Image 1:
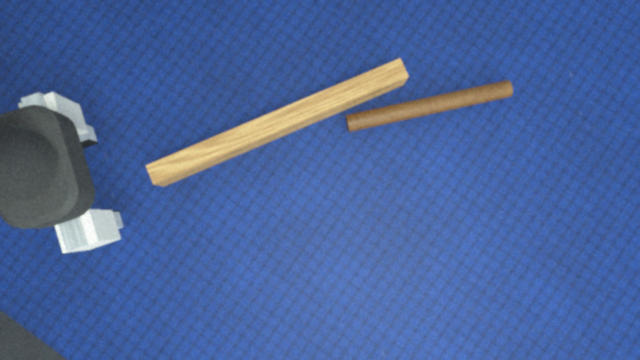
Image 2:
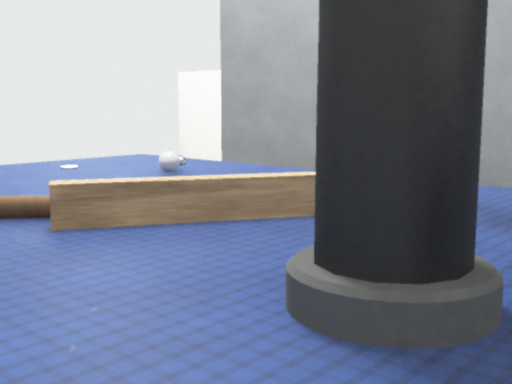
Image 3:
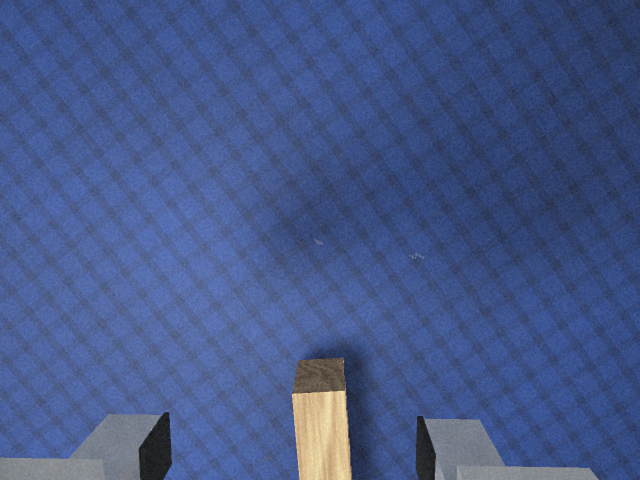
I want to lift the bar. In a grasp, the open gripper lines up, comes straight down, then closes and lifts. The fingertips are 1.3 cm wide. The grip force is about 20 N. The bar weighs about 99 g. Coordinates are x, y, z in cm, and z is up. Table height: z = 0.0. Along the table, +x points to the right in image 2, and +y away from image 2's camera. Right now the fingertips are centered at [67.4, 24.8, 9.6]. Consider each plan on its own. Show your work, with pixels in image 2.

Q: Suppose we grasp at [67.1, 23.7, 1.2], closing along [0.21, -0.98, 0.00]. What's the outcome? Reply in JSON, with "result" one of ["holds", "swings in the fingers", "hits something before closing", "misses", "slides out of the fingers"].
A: Open fingertips: [392, 190] and [424, 201]
Their height above the table: 1.2 cm
Way in: clear.
Between the pads: nothing. They close 0.6 cm to the side of it.
Answer: {"result": "misses"}

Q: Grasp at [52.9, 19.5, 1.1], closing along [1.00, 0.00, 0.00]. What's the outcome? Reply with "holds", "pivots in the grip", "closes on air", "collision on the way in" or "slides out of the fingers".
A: Open fingertips: [194, 204] and [271, 204]
Their height above the table: 1.1 cm
Way in: a finger hits the bar at [193, 177].
Answer: collision on the way in

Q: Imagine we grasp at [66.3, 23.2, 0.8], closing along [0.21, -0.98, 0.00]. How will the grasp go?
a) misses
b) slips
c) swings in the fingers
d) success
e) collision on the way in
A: Open fingertips: [385, 196] and [416, 207]
Their height above the table: 0.8 cm
Way in: clear.
The fingers overlap it by 2.4 cm from their tips.
Width at the pads: 1.9 cm
Once gripped, the pads press on it head-on.
Weight: about 99 g
Center of mass: [233, 196], 13.2 cm horizontally from the middle of where it's gripped
The pads can hold that.
Answer: d

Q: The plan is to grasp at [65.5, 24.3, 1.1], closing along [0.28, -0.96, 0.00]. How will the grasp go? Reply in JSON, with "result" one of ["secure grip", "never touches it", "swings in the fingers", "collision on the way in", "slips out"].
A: Open fingertips: [370, 190] and [404, 200]
Their height above the table: 1.1 cm
Way in: clear.
The fingers overlap it by 2.1 cm from their tips.
Width at the pads: 1.9 cm
Once gripped, the pads press on it head-on.
Weight: about 99 g
Center of mass: [233, 196], 13.0 cm horizontally from the middle of where it's gripped
The pads can hold that.
Answer: {"result": "secure grip"}

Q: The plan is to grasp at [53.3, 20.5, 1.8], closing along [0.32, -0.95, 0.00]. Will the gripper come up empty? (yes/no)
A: Open fingertips: [227, 188] and [250, 199]
Their height above the table: 1.8 cm
Way in: clear.
The fingers overlap it by 1.4 cm from their tips.
Width at the pads: 1.9 cm
Once gripped, the pads press on it head-on.
Weight: about 99 g
Center of mass: [233, 196], 0.4 cm horizontally from the middle of where it's gripped
The pads can hold that.
Answer: no

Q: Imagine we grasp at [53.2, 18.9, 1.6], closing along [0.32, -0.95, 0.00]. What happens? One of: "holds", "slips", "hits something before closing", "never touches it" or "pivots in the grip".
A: Open fingertips: [226, 194] and [249, 206]
Their height above the table: 1.6 cm
Way in: clear.
The fingers overlap it by 1.6 cm from their tips.
Width at the pads: 1.9 cm
Once gripped, the pads press on it head-on.
Weight: about 99 g
Center of mass: [233, 196], 0.2 cm horizontally from the middle of where it's gripped
The pads can hold that.
Answer: holds

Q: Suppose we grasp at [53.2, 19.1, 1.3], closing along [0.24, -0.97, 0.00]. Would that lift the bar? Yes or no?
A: Open fingertips: [229, 198] and [245, 210]
Their height above the table: 1.3 cm
Way in: clear.
The fingers overlap it by 1.9 cm from their tips.
Width at the pads: 1.8 cm
Once gripped, the pads press on it head-on.
Weight: about 99 g
Center of mass: [233, 196], 0.1 cm horizontally from the middle of where it's gripped
The pads can hold that.
Answer: Yes
